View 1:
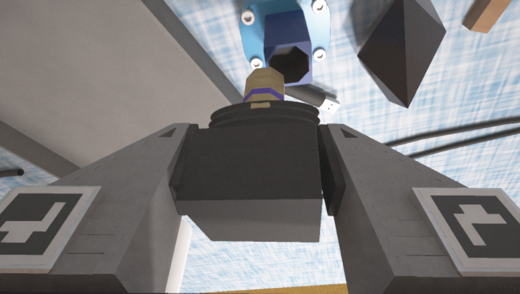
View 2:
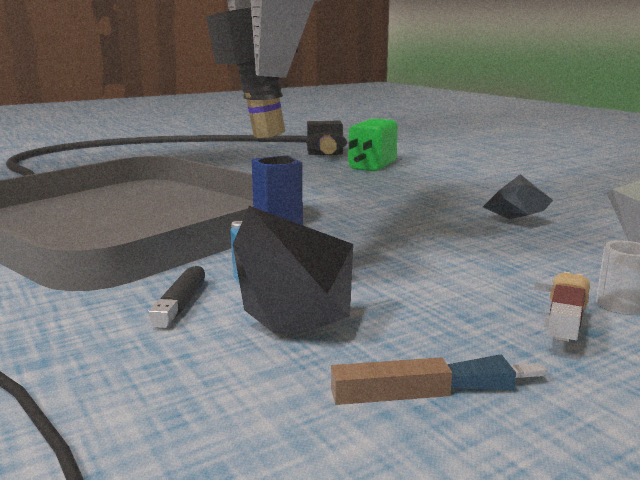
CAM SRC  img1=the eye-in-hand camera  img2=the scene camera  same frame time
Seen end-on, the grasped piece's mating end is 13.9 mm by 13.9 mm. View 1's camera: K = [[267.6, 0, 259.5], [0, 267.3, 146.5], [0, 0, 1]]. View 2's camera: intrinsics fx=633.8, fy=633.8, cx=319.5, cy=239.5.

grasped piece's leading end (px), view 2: (269, 134)
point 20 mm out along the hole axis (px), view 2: (275, 116)
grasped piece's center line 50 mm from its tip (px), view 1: (257, 204)
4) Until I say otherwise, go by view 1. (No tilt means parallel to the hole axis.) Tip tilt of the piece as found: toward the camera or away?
As found, the tip is tilted 8° toward the camera.
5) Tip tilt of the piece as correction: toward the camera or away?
As correction, the tip should be tilted 8° away from the camera.
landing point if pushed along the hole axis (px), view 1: (266, 68)
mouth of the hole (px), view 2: (276, 160)
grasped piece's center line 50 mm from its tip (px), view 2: (249, 22)
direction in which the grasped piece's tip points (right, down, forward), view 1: [0.06, -0.80, 0.59]
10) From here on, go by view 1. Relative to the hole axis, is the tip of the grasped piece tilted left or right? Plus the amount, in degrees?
right, 3°
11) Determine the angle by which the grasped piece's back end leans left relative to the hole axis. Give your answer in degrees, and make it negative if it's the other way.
3
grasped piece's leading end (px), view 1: (265, 81)
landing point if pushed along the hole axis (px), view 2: (270, 156)
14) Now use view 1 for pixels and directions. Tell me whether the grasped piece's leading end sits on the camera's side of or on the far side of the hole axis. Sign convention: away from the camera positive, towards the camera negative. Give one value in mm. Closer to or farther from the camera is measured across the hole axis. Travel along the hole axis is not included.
0
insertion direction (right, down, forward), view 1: [0.03, -0.71, 0.71]
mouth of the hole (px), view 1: (288, 66)
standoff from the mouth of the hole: 11 mm
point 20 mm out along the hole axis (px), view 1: (291, 94)
